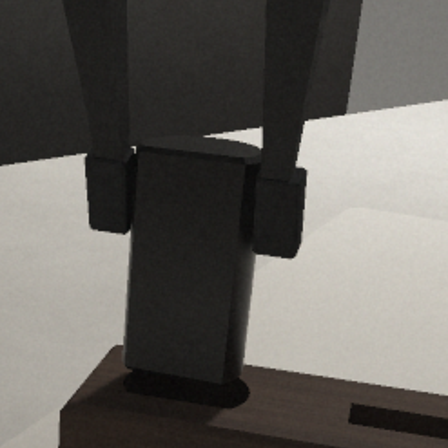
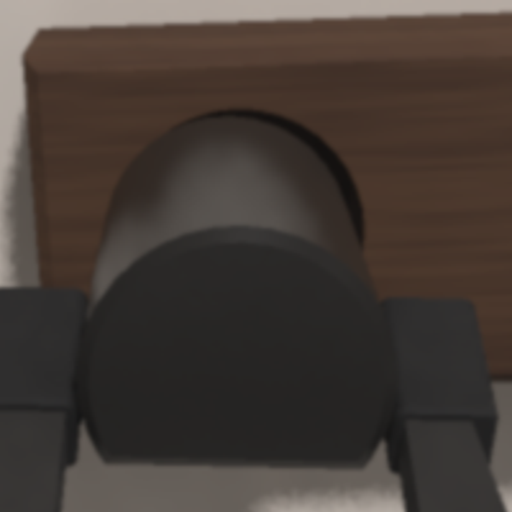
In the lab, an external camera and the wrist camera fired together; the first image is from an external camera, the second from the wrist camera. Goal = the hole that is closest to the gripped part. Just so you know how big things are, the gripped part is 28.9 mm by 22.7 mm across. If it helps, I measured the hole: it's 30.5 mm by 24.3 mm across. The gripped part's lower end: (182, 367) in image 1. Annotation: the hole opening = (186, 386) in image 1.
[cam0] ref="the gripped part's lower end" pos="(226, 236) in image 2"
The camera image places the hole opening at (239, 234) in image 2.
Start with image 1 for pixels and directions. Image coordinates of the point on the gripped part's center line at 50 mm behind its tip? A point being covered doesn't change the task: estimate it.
(200, 159)
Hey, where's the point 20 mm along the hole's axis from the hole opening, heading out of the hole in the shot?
(193, 308)
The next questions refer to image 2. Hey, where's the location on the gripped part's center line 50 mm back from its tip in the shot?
(237, 376)
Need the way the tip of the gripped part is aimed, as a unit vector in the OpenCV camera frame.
[-0.04, -0.35, 0.94]
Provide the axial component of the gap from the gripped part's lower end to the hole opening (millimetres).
4.3 mm
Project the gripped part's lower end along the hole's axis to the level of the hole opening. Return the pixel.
(226, 227)
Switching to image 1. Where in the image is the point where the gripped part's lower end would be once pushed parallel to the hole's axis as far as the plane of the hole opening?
(180, 384)
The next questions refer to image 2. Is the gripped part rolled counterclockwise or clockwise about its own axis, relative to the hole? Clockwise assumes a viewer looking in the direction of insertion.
clockwise
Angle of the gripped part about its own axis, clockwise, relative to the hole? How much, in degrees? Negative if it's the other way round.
+4
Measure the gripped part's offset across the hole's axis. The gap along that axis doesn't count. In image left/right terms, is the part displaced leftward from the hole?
Yes
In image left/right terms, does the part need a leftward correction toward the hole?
No
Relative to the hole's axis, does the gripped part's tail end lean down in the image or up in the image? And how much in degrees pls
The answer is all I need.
0°
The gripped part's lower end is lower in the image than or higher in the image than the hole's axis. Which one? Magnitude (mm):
higher, 0.9 mm
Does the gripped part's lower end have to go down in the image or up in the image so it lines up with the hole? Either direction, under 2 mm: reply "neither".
neither
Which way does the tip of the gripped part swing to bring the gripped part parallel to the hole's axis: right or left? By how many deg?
0°
